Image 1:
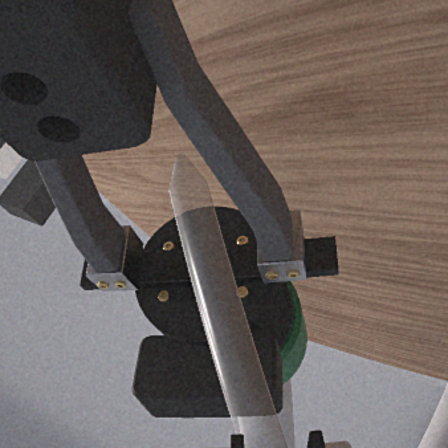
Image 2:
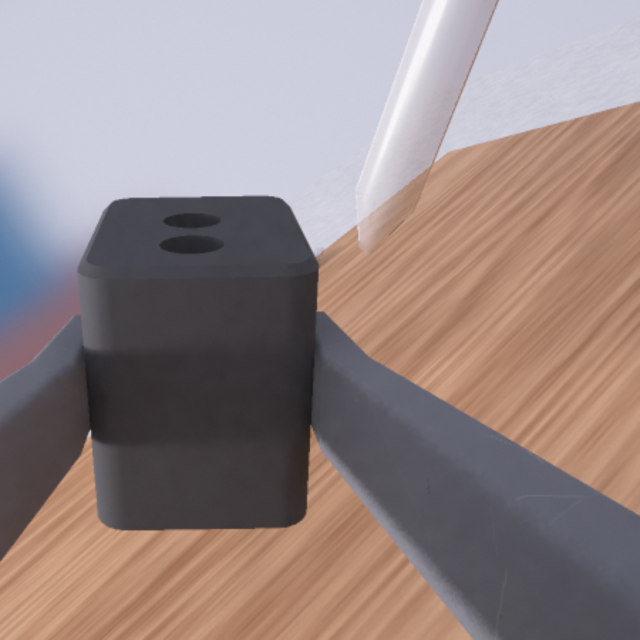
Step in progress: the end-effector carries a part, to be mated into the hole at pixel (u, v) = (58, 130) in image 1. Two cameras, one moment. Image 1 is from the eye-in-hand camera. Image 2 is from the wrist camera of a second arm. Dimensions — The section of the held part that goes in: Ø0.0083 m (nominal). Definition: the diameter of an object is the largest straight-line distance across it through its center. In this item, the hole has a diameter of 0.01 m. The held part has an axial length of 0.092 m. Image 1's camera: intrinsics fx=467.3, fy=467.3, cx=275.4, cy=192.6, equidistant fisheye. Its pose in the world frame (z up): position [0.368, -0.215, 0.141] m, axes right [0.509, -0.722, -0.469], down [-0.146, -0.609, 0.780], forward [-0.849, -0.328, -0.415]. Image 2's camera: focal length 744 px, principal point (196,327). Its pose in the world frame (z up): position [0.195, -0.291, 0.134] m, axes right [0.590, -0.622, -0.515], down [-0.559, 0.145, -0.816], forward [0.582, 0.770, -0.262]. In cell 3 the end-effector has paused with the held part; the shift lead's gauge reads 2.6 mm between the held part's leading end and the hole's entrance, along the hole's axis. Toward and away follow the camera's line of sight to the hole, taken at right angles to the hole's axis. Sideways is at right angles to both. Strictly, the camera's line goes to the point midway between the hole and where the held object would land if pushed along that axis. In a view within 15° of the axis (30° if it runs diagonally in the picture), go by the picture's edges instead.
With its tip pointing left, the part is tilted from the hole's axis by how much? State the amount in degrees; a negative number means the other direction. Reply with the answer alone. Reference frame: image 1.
16
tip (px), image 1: (180,156)
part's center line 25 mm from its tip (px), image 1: (209,265)
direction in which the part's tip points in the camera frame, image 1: [-0.30, -0.88, 0.36]
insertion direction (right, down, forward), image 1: [-0.04, -0.89, 0.45]
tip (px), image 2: (366,249)
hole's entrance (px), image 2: (191,244)
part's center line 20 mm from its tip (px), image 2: (420,106)
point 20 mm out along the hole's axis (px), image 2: (189,111)
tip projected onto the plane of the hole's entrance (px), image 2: (365,267)
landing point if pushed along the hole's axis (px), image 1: (181,146)

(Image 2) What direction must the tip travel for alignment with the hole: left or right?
left

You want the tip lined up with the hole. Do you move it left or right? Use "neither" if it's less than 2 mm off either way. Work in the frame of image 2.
left
